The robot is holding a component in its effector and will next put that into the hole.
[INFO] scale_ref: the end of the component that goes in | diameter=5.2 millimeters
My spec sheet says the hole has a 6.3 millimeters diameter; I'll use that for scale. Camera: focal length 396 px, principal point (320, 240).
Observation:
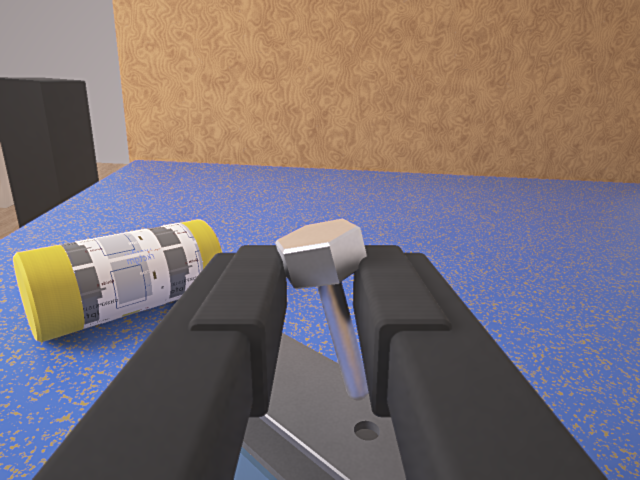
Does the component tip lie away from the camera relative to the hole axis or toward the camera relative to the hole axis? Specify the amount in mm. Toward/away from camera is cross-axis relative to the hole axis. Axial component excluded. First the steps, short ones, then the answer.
Tip at (360, 397), hole at (366, 430)
Gap along the axis ≈ 11.2 mm
Pushed straight in, it lands at (358, 436)
Its miss has a component of 7.2 px toward the camera
Scale that way ≈ 3.2 px/mm
Offset = 7.2 / 3.2 = 2.2 mm
=> toward, 2.2 mm
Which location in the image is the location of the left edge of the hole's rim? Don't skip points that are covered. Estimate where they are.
(353, 429)
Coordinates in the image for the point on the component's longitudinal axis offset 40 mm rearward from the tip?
(315, 233)
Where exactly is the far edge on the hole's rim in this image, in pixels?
(367, 420)
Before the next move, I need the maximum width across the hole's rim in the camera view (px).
26 px
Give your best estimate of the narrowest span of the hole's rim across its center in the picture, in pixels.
19 px
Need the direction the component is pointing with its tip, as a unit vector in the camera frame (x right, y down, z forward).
[0.25, 0.93, 0.29]
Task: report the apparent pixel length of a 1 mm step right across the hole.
4.2
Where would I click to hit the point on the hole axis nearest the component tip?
(368, 391)
